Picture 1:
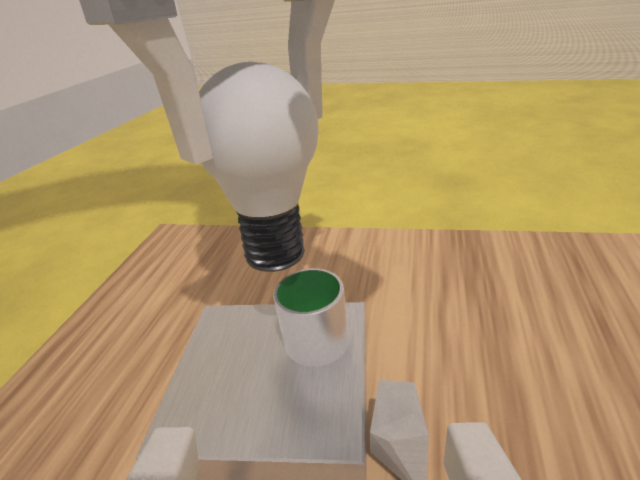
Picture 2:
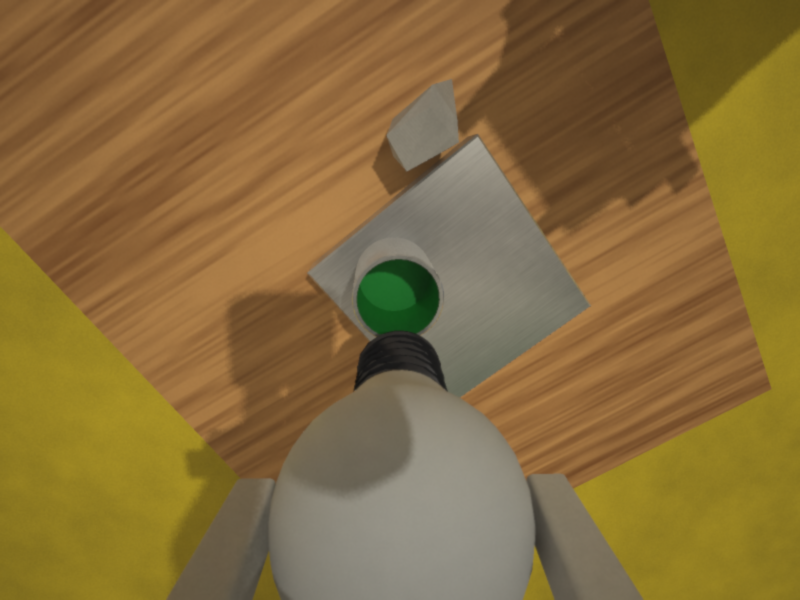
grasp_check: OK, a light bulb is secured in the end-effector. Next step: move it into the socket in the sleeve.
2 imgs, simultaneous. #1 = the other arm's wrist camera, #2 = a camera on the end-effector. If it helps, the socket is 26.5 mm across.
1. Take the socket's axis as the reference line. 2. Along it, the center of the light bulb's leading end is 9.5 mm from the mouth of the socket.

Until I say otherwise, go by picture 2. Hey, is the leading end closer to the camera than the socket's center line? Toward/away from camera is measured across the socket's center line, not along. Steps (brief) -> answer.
Picture 2: leading end at (399, 366), socket at (398, 299)
Picture 1: leading end at (275, 255), socket at (308, 289)
Let g be the gap along the axis, d the offset away from picture 2's camera, and s the offset to the right in picture 2
s ≈ -2.9 mm
In picture 2 it looks 20.4 mm out along the axis: 0.32 g + 0.95 d + 0.03 s = 20.4
In picture 1 it looks 16.7 mm out along the axis: 0.77 g + 0.44 d - 0.47 s = 16.7
Solving: g = 9.4 mm, d = 18.4 mm
Answer: No
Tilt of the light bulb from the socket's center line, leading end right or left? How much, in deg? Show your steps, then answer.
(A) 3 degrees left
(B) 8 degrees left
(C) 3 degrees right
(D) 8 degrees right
Leading end at (399, 366)
50 mm back along its center line: (401, 491)
If it were straight, that would be at (415, 490)
The difference has a component of 14.5 px left
At about 5.22 px/mm, that's 14.5 / 5.22 = 2.8 mm
Its rear end leans asin(2.8 / 50) = 3° that way, so its leading end points right
Answer: C
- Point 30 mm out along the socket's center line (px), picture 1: (298, 228)
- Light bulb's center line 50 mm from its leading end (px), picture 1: (257, 142)
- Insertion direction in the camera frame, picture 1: [0.11, 0.83, 0.55]
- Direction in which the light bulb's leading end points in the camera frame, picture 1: [0.08, 0.85, 0.52]
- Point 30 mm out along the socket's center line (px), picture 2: (405, 338)
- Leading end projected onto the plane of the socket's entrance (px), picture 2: (397, 353)
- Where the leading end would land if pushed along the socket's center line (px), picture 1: (279, 273)
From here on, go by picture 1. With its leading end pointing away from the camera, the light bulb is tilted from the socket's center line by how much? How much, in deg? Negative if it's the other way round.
-2
